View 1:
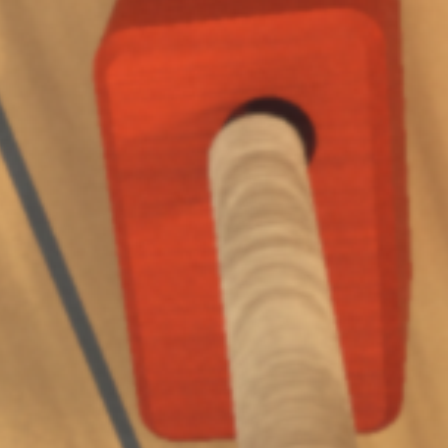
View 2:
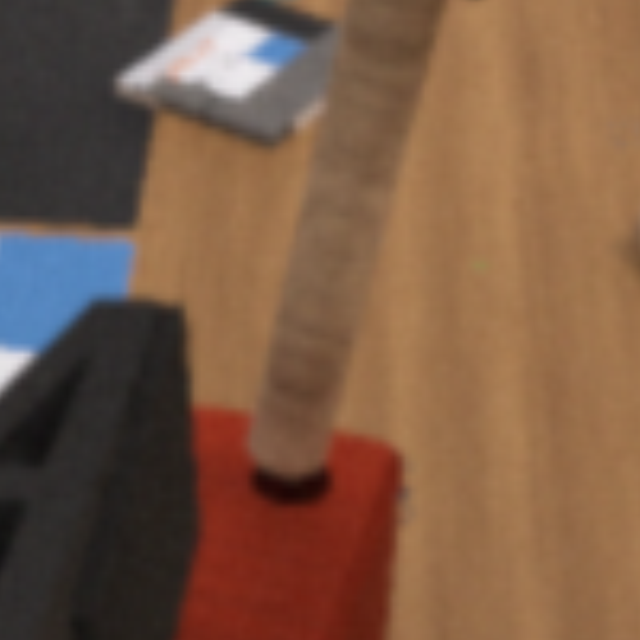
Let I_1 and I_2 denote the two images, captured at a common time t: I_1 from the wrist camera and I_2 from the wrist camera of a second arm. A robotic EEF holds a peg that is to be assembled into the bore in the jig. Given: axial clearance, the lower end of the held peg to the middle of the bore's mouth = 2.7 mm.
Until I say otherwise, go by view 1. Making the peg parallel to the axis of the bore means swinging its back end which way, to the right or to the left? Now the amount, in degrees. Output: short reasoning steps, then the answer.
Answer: Tip at (255, 155)
30 mm back along its center line: (286, 367)
If it were straight, that would be at (212, 358)
The difference has a component of 74.2 px to the right
At about 15.97 px/mm, that's 74.2 / 15.97 = 4.6 mm
Its back end leans asin(4.6 / 30) = 9° that way, so its tip points to the left
Answer: Left, 9 degrees
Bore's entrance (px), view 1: (268, 141)
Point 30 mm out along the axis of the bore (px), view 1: (227, 339)
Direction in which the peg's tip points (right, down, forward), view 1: [0.06, -0.63, 0.77]
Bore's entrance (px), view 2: (291, 479)
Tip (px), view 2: (286, 452)
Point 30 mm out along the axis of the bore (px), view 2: (306, 186)
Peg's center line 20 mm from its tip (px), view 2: (329, 275)
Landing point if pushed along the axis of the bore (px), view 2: (284, 476)
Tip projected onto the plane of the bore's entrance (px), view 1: (258, 139)
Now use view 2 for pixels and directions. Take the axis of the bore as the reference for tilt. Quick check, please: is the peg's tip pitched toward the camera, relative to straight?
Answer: No
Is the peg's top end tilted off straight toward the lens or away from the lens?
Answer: Toward the lens, 4 degrees.
